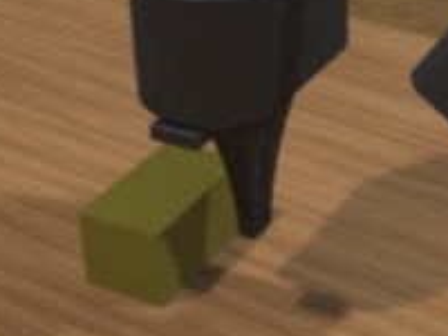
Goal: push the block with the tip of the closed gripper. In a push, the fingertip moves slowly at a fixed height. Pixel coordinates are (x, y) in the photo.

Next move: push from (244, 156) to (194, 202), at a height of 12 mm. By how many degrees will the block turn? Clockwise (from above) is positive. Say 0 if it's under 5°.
0
